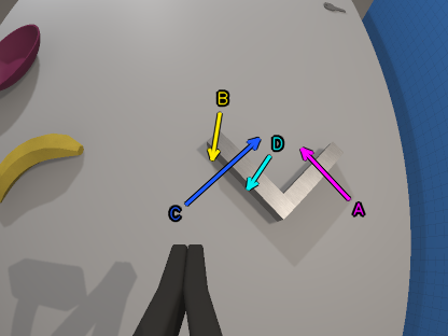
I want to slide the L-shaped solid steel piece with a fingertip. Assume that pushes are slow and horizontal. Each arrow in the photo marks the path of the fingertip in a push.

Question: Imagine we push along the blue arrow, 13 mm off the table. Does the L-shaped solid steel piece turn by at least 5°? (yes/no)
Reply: yes
